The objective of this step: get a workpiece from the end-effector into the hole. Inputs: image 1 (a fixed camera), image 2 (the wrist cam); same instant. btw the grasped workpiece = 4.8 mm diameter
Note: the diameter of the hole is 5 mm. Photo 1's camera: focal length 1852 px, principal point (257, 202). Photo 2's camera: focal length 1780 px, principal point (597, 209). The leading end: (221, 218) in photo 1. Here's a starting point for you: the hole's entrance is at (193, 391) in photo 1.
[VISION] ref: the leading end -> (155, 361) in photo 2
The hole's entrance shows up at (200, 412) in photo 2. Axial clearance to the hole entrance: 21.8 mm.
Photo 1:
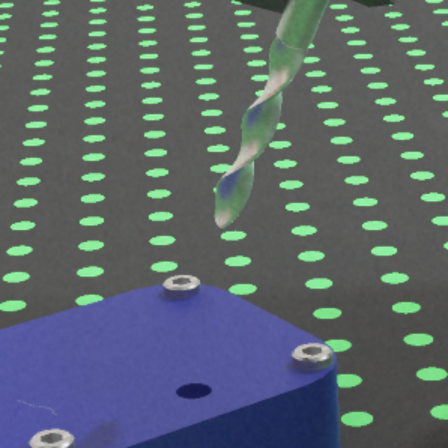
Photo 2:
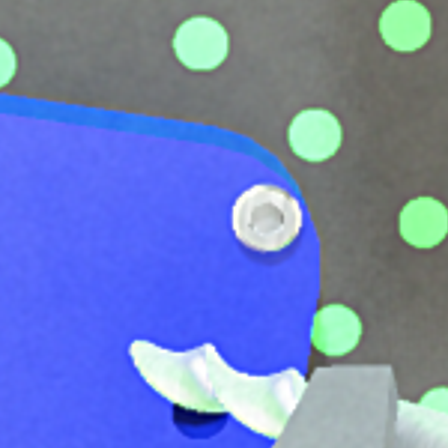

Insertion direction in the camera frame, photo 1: [0.05, 0.94, 0.34]
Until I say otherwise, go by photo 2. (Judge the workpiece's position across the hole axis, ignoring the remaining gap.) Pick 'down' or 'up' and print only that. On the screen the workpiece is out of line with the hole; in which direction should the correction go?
down
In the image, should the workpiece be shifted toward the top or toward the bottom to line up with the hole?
Toward the bottom
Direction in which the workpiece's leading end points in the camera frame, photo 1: [-0.31, 0.75, 0.59]
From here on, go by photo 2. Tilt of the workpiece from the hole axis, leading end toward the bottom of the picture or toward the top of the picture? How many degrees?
Down, 2 degrees
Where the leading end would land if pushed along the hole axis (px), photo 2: (160, 303)
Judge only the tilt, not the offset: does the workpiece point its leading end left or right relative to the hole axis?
Left
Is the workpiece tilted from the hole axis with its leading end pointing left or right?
Left
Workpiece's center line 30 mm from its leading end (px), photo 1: (290, 44)
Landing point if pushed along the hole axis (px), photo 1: (230, 361)
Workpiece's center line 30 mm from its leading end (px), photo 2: (372, 432)
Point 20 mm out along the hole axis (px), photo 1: (185, 255)
